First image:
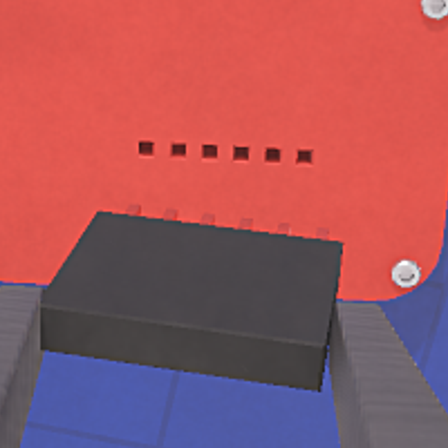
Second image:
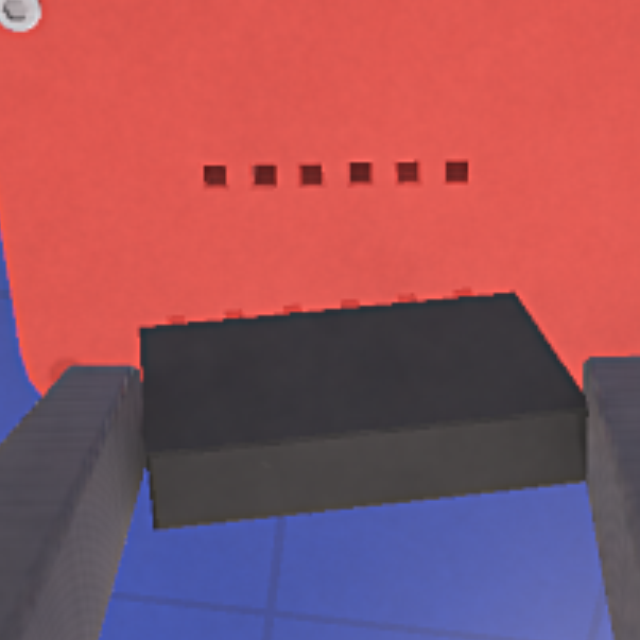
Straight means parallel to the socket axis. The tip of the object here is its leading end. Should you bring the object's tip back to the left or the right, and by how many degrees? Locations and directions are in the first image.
The left, 11°
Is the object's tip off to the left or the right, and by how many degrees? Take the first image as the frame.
The right, 11°
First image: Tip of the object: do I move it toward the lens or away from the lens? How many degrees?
Away from the lens, 5°
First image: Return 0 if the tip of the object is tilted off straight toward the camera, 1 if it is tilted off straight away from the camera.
0
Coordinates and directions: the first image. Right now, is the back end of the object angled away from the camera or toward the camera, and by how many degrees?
Away from the camera, 5 degrees
